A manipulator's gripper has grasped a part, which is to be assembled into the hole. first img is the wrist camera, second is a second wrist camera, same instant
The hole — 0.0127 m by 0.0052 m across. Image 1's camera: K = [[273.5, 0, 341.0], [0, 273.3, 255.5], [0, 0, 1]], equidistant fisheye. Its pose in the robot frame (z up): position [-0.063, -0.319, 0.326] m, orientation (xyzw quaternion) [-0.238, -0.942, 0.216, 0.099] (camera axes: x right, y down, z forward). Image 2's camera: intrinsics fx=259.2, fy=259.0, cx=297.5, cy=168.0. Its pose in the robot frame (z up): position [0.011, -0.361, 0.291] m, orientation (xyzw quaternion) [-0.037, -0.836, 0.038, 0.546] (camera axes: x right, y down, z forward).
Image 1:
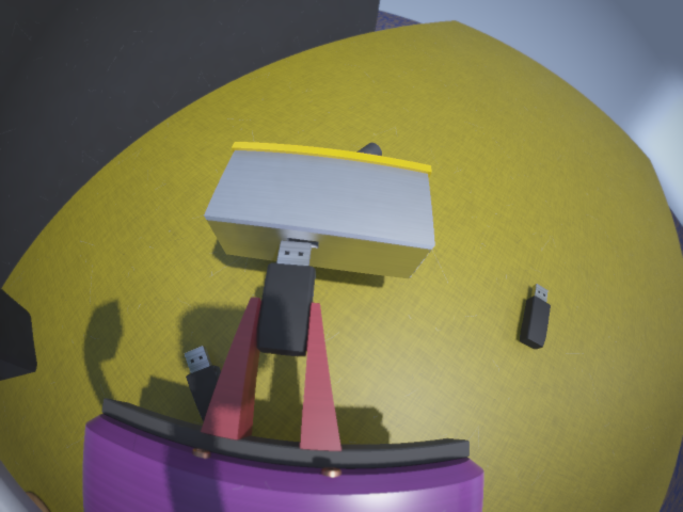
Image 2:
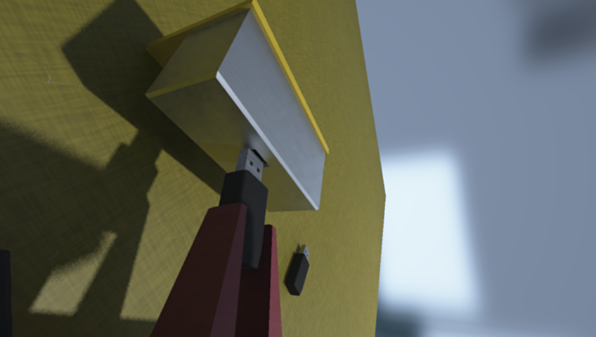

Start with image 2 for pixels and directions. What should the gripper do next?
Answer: Swing the part's tail end 7 deg left, pivoting on its tip. Move the part 0.3 cm right and 0.1 cm away from the camera. Then push it straight in.
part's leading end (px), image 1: [296, 244]
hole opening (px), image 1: [303, 242]
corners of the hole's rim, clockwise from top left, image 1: [286, 237], [318, 241], [318, 248], [288, 244]
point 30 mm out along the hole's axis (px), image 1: [289, 315]
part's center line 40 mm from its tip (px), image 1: [282, 342]
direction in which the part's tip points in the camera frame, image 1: [0.04, -0.84, 0.54]
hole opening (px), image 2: [257, 158]
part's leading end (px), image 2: [251, 156]
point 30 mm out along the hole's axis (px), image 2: [238, 225]
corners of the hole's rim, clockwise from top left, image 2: [244, 150], [255, 148], [269, 166], [259, 167]
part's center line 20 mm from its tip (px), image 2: [244, 200]
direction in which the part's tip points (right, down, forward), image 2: [0.04, -0.84, 0.54]
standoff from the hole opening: 0.1 cm
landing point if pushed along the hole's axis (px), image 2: [252, 155]
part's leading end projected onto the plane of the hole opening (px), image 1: [296, 243]
